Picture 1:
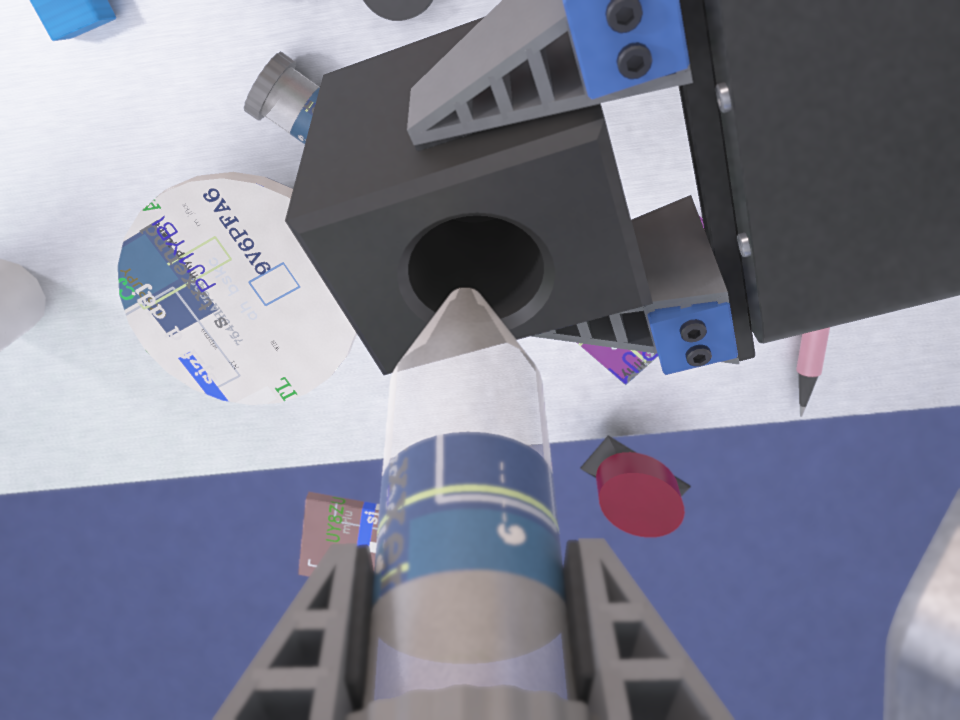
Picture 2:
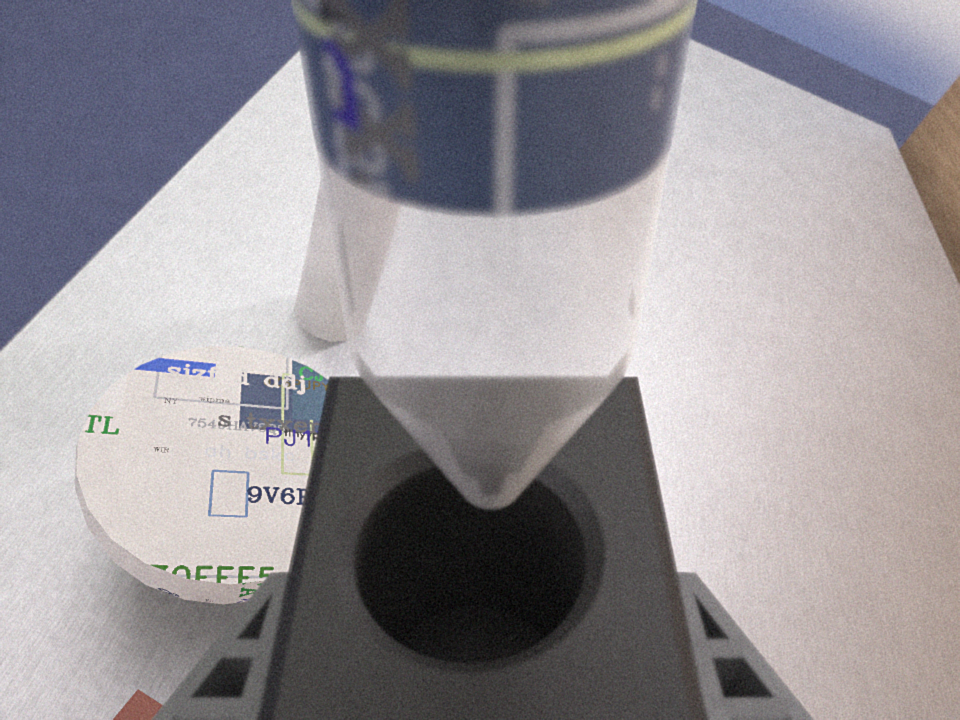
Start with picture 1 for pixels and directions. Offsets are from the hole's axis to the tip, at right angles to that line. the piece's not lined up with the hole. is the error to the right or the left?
to the left

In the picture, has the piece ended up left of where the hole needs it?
Yes

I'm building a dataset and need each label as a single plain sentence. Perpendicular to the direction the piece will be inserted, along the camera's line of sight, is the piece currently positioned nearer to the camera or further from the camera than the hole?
It is positioned nearer to the camera.

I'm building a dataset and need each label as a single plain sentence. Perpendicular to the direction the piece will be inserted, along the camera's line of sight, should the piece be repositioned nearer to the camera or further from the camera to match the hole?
It should be repositioned further from the camera.

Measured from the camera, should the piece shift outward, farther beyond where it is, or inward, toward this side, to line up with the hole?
Outward
